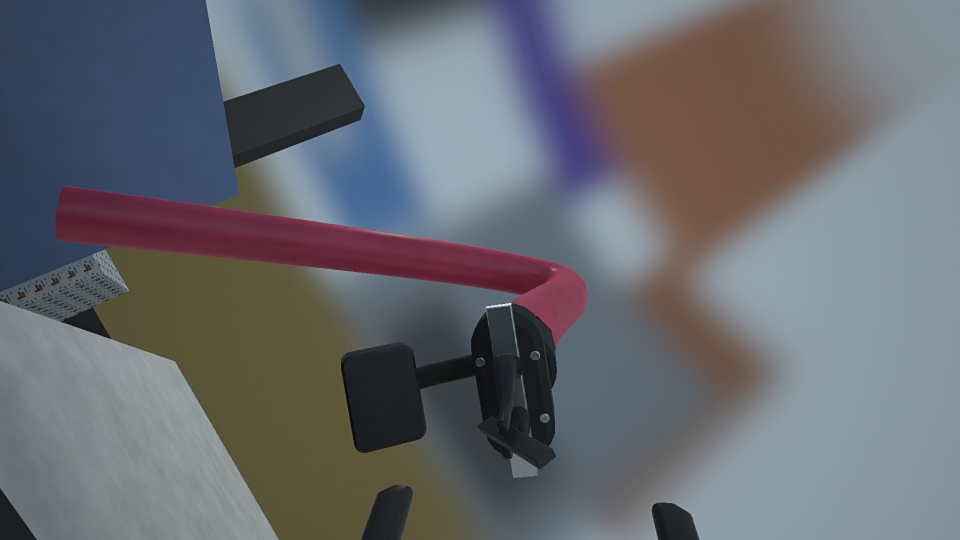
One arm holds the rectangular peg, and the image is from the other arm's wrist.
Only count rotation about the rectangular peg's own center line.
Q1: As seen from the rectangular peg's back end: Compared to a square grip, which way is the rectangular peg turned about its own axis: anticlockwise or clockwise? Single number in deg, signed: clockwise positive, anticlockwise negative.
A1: 17

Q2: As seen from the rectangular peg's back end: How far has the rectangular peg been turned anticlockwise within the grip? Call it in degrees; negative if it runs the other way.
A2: -17
